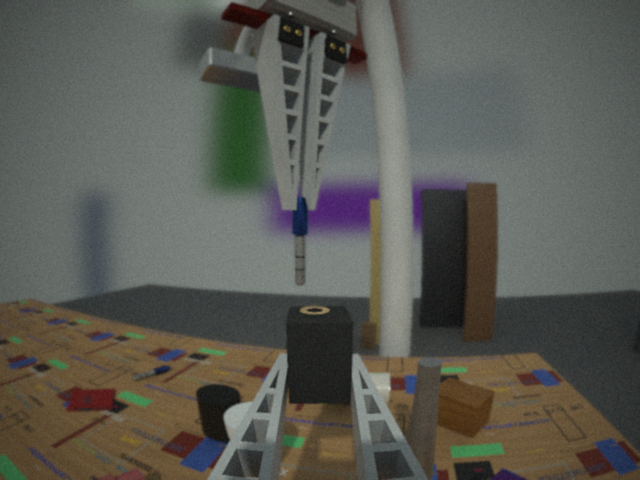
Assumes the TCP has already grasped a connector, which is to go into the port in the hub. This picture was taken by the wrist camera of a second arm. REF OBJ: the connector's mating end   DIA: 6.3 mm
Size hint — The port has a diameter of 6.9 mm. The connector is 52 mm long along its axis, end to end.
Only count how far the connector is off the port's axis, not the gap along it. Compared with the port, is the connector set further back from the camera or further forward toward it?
Further back
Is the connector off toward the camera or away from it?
away
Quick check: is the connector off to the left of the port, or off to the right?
It's off to the left.
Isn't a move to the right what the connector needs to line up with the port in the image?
Yes
